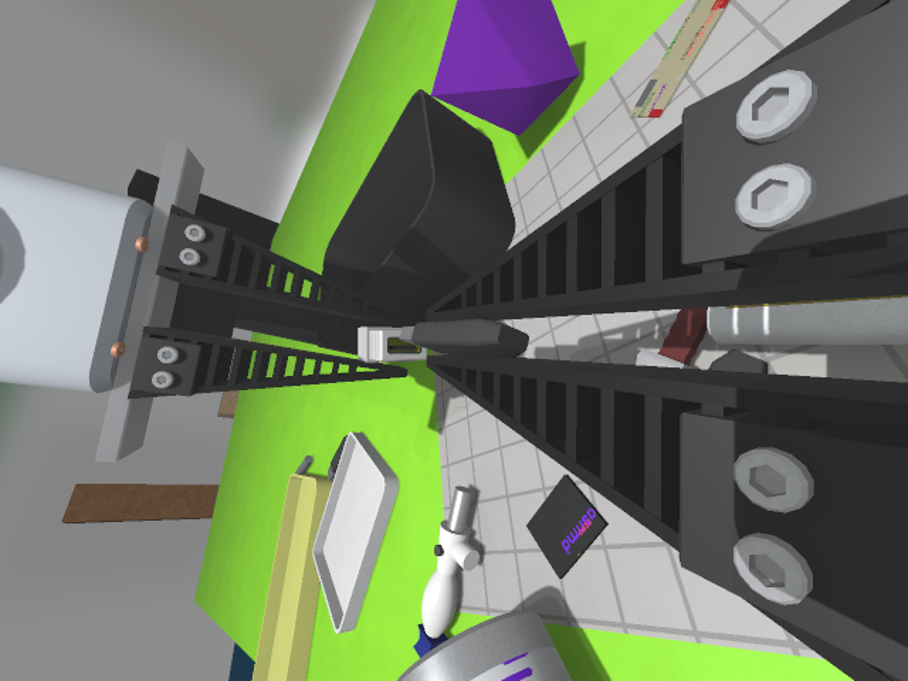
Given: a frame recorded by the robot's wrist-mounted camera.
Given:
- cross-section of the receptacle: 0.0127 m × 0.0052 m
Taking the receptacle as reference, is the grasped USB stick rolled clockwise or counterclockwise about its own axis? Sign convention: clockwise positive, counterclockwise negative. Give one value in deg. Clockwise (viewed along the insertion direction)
+18
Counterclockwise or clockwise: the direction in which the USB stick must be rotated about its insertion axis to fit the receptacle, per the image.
counterclockwise
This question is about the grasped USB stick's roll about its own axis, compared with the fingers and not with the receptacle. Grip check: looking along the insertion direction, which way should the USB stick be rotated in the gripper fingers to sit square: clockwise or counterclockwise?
Counterclockwise
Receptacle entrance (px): [405, 345]
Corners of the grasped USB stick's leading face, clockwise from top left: [402, 326], [431, 337], [428, 349], [398, 339]
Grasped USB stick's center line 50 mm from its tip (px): [506, 338]
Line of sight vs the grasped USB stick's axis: 25 deg
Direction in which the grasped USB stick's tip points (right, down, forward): [-0.51, -0.01, 0.86]
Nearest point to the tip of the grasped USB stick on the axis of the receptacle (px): [416, 345]
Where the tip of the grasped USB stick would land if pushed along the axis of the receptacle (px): [404, 338]
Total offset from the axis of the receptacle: 2.7 mm
